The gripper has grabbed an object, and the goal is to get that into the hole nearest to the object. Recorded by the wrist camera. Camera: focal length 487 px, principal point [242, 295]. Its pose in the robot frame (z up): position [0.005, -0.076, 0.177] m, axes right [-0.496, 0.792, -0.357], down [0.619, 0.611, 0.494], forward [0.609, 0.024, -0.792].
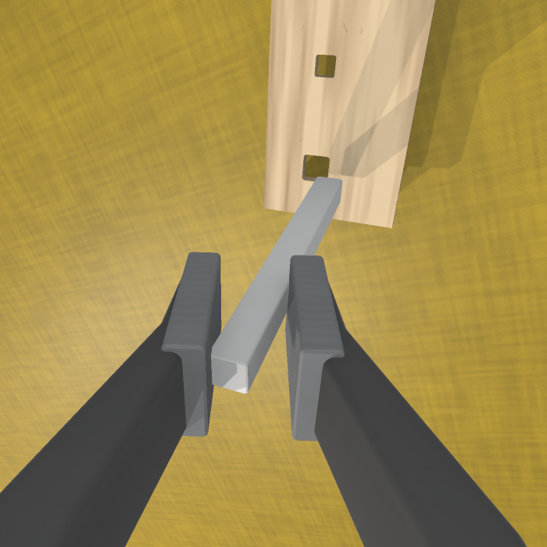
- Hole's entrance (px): [315, 168]
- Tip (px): [328, 189]
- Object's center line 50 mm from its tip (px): [281, 275]
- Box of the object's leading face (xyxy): [315, 175, 342, 203]
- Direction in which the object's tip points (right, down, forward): [0.36, -0.58, 0.73]
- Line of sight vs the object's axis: 27°
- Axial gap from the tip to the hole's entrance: 7.5 mm
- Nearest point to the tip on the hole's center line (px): [309, 175]
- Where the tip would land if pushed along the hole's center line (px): [333, 182]
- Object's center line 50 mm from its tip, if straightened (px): [282, 258]
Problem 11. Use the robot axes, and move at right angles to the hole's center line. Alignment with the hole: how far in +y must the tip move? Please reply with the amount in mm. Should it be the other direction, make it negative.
-7.4
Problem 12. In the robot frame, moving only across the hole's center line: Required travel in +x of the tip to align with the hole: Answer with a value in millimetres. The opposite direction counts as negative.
0.2
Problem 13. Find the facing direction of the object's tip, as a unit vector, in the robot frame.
[-0.09, -0.05, -1.00]
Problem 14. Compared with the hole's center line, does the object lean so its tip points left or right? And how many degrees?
0°
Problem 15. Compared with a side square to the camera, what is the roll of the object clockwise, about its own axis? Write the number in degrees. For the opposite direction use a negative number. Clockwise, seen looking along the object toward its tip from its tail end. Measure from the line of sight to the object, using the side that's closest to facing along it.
-22
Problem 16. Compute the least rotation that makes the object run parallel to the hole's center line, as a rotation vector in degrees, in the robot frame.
[3, -5, 0]
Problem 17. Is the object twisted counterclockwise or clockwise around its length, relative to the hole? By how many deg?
0°
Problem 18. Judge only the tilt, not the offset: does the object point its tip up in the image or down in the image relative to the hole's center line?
Up
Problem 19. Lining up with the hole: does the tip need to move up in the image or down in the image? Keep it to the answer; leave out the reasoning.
Up
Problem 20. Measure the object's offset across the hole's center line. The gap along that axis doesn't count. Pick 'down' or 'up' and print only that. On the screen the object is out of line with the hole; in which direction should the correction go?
up
